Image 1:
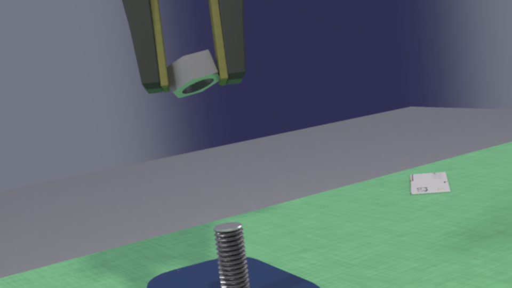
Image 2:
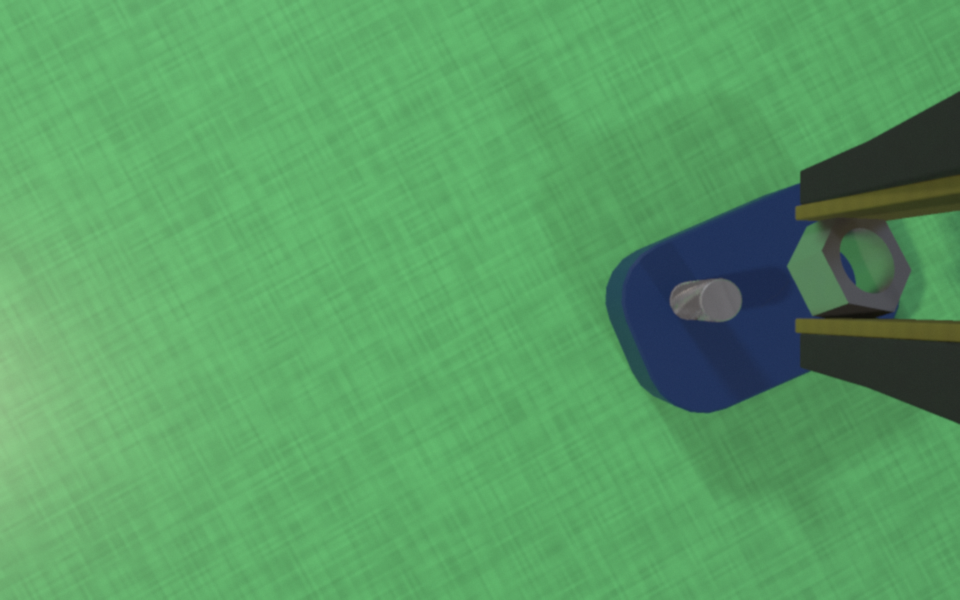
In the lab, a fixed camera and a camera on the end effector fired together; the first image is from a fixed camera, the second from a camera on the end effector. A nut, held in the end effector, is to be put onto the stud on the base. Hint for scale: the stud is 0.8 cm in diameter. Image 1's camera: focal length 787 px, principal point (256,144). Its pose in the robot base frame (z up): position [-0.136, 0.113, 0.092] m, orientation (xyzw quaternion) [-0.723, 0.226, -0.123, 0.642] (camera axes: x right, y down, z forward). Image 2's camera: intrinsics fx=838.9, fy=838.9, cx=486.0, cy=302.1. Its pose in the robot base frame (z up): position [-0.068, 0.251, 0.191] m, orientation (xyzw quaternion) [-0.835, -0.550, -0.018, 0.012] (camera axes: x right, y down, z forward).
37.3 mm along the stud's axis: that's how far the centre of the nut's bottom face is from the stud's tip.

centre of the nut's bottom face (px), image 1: (198,86)
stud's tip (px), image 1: (227,225)
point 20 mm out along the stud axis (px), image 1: (218,151)
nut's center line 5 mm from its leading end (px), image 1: (190,69)
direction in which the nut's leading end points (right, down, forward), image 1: [0.40, 0.91, -0.15]
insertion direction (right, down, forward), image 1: [0.11, 0.98, 0.15]
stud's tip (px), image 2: (721,300)
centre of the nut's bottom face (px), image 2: (829,275)
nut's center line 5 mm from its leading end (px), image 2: (857,264)
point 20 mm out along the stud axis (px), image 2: (762,299)
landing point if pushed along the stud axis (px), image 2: (737,282)
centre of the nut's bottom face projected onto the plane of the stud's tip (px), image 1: (215,224)

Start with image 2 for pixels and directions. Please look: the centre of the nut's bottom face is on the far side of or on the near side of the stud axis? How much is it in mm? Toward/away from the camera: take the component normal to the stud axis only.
3.0 mm to the far side

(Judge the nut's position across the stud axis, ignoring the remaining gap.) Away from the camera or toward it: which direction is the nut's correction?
Toward the camera.

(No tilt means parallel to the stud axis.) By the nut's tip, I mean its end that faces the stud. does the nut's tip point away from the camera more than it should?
no

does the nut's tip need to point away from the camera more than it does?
yes

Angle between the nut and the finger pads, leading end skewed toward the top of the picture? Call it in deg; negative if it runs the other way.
-15

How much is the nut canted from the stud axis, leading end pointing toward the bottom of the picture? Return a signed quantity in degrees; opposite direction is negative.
15

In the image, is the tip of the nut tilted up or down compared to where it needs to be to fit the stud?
down

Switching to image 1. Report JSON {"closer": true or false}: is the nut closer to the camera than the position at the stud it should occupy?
{"closer": false}
